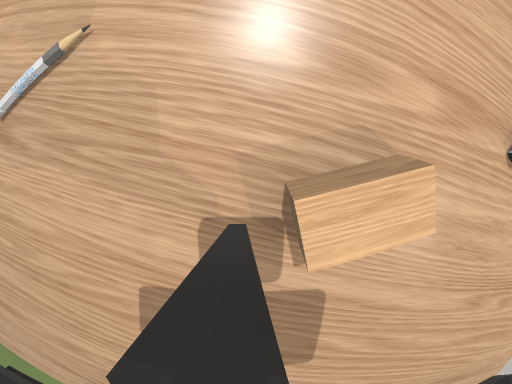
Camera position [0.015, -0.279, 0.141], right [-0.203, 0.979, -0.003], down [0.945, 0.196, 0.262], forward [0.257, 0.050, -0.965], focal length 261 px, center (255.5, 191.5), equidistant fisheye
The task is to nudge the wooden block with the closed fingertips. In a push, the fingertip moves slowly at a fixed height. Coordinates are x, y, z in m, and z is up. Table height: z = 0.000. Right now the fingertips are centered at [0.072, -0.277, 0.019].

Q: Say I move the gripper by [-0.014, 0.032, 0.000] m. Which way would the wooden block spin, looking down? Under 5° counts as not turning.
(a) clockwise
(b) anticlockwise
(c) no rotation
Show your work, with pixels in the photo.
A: The push goes from [238, 235] to [306, 221].
In the photo, it goes mostly right.
The center of mass is at [361, 207].
The push's line passes through the center of mass.
Pushing right, through the center of mass, slides it with almost no turn.
Answer: c

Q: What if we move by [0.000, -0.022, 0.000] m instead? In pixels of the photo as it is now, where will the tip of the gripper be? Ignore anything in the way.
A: [195, 226]
